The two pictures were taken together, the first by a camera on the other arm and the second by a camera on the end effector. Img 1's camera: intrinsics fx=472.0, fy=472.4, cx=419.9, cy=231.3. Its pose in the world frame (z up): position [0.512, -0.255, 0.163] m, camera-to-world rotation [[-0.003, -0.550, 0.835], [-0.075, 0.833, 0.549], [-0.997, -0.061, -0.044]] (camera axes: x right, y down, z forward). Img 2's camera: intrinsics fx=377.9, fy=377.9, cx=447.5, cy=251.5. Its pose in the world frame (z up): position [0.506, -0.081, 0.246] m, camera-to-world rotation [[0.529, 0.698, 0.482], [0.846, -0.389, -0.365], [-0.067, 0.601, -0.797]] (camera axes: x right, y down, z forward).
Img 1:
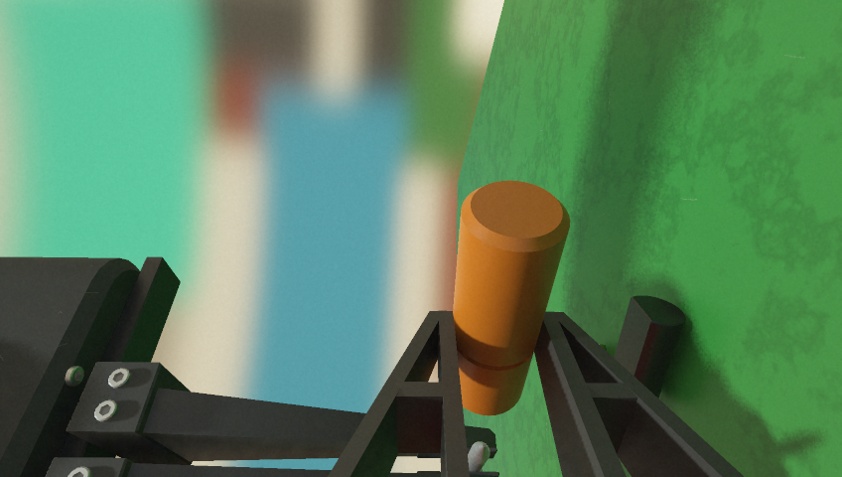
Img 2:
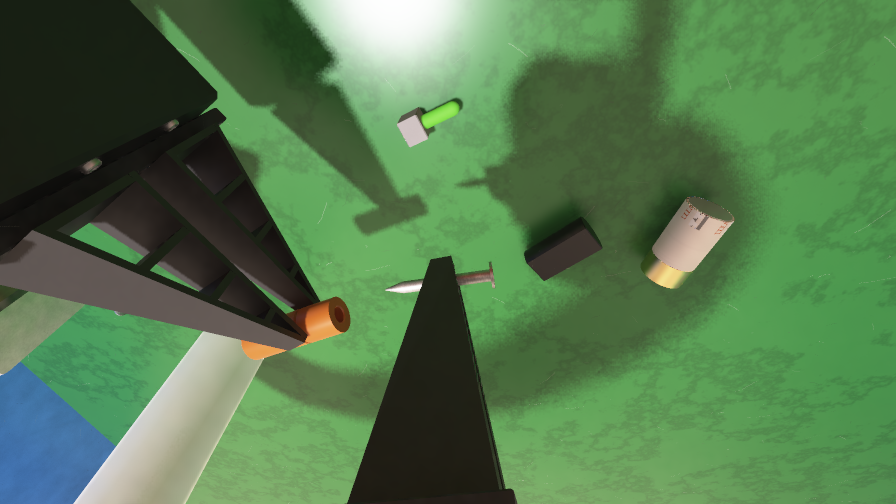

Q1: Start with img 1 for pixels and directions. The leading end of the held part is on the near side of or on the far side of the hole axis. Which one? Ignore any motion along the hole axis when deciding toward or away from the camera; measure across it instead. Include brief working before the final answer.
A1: Img 1: tip at (484,445), hole at (485,379)
Img 2: tip at (385,289), hole at (339,314)
Let g be the gap along the axis, d the offset away from img 1's camera, and s the offset to the right in img 1
s ≈ 2.4 mm
In img 1 it looks 13.7 mm out along the axis: 0.52 g - 0.85 d + 0.02 s = 13.7
In img 2 it looks 18.6 mm out along the axis: 0.85 g + 0.41 d + 0.32 s = 18.6
Solving: g = 22.2 mm, d = -2.5 mm
Answer: near side
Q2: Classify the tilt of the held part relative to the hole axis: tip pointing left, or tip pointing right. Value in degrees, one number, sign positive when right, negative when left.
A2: 4
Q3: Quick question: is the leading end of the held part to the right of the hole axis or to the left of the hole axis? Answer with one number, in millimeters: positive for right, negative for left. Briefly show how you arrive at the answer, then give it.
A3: Tip at (484,445), hole at (485,379)
Gap along the axis ≈ 22.1 mm
Pushed straight in, it lands at (495,394)
Its miss has a component of 12.5 px right
Scale that way ≈ 5.33 px/mm
Offset = 12.5 / 5.33 = 2.3 mm
Answer: 2.3
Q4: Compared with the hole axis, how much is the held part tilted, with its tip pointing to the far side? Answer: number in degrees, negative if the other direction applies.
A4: -12
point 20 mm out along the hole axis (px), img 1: (476,427)
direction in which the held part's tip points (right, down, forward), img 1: [0.02, -0.58, -0.81]
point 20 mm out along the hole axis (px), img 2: (384,299)
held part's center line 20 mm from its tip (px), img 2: (436,282)
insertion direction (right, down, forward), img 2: [-0.92, 0.32, 0.23]
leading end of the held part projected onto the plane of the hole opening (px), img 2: (336,306)
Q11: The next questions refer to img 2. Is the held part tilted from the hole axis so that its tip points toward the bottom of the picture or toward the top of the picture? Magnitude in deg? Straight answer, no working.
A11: 10° up
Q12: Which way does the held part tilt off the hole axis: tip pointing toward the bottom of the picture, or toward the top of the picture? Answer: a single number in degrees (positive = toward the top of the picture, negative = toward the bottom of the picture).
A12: 10
